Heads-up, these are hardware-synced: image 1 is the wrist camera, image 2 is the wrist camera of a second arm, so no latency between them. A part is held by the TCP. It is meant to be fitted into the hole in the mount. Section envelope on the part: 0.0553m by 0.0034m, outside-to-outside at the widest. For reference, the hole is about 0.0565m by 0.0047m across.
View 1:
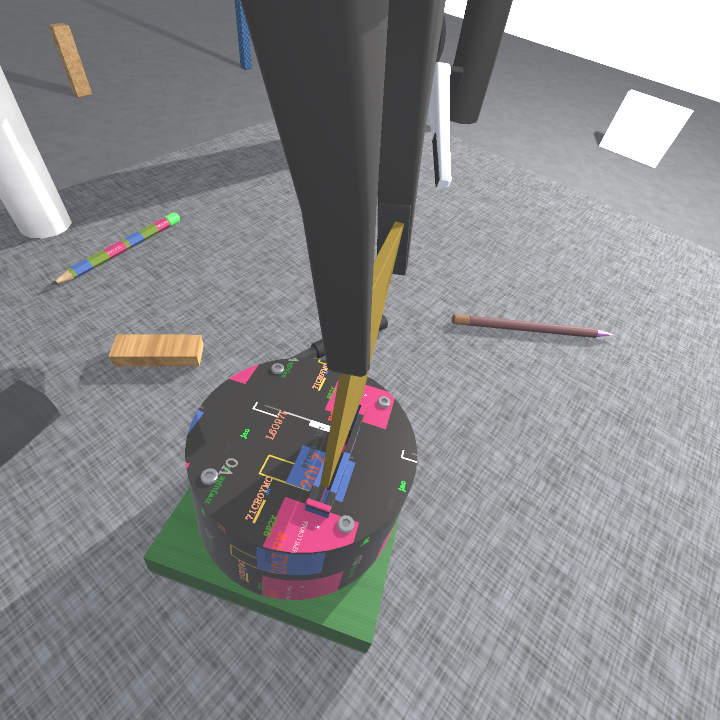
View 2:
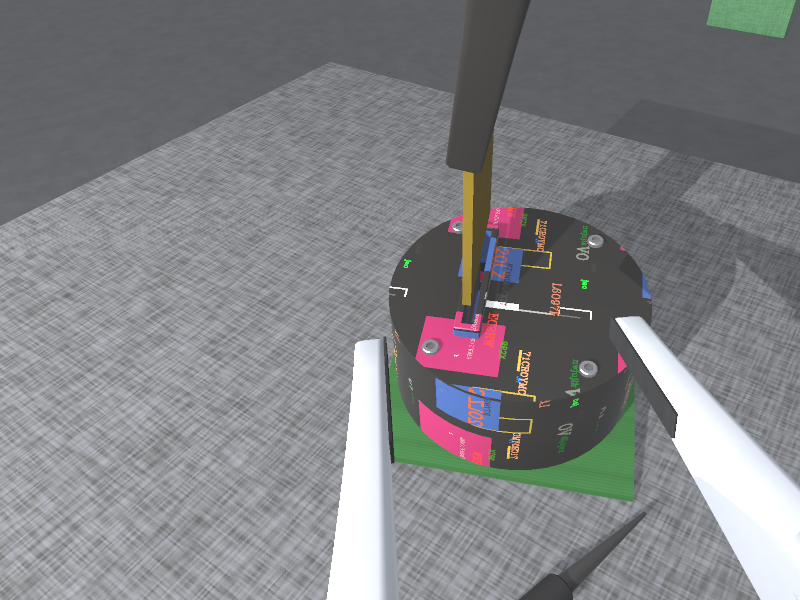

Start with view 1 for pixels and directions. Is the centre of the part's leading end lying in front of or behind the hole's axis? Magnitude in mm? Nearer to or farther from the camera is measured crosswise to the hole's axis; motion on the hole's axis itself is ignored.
behind, 0.2 mm
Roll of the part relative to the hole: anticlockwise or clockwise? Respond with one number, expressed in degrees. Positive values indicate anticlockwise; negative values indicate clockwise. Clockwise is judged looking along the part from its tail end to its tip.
0.0
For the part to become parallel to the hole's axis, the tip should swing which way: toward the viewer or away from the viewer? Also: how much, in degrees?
0.0 degrees
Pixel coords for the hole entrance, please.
(340, 447)
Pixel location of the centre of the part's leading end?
(344, 433)
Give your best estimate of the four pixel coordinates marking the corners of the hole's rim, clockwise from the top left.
(352, 402), (360, 405), (324, 503), (314, 499)
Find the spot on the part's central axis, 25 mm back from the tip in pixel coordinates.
(352, 396)
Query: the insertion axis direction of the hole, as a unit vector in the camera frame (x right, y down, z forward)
[-0.16, 0.74, 0.65]
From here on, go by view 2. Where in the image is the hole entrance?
(477, 272)
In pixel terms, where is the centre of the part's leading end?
(477, 255)
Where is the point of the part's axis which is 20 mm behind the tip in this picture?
(478, 219)
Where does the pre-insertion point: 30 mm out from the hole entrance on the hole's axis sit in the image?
(479, 219)
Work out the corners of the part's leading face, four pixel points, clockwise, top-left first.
(482, 211), (490, 212), (470, 306), (462, 304)
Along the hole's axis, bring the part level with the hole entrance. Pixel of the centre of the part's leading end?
(476, 273)
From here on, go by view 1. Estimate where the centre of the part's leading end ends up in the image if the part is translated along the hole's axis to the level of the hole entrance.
(341, 447)
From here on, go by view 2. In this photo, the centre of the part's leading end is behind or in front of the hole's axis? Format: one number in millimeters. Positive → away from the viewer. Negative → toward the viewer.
-0.2
